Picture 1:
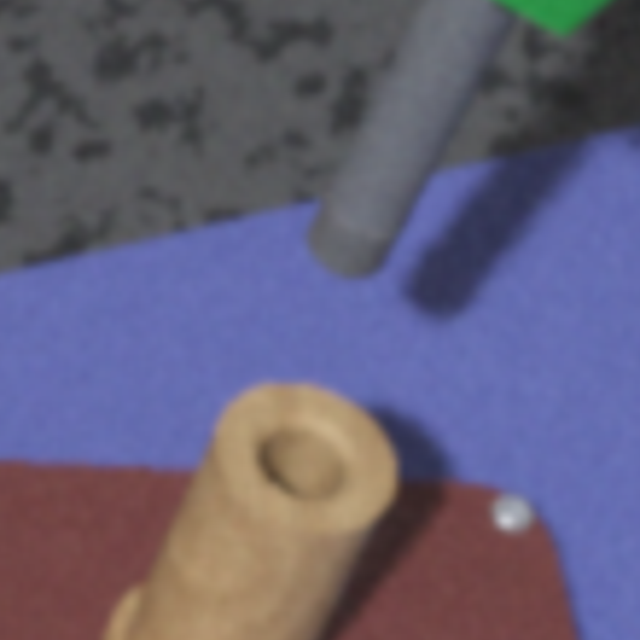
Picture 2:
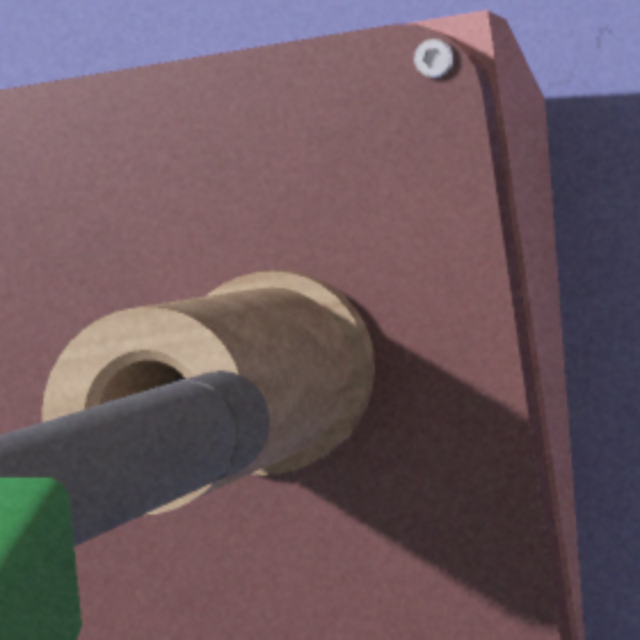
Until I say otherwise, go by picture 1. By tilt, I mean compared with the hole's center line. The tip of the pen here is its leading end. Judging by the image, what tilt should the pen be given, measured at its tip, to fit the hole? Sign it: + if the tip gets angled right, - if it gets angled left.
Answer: 2°
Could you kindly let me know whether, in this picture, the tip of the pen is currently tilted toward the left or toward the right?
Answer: The tip is tilted toward the left.
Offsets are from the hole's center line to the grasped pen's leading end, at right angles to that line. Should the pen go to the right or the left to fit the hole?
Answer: It should go to the right.
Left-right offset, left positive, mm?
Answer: 6 mm
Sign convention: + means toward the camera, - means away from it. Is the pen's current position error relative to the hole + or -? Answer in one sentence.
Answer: The error is -.
